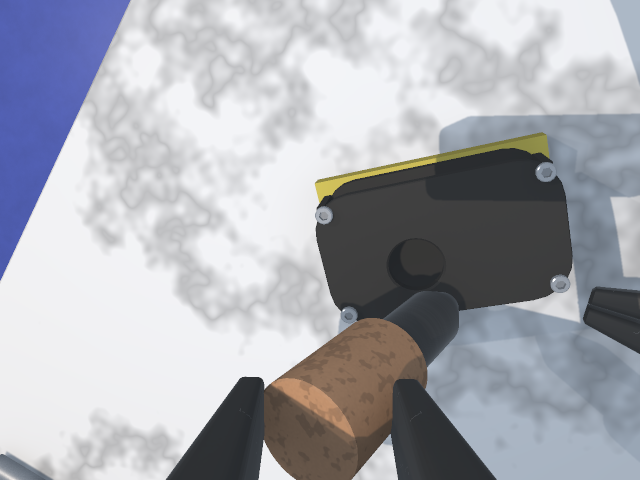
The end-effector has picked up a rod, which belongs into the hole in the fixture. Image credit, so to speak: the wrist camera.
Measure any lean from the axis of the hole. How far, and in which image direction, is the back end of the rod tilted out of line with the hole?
24° to the left

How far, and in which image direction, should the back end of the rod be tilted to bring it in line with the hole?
24° to the right

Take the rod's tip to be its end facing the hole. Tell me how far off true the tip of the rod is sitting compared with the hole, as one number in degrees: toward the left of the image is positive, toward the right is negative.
-24°

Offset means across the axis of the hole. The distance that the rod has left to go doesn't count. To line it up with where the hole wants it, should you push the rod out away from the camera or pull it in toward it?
Pull in

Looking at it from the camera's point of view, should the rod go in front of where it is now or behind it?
front

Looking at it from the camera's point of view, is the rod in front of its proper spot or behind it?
behind

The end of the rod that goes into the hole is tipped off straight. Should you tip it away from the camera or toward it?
toward

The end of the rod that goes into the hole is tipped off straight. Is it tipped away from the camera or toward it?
away

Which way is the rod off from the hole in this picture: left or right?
right
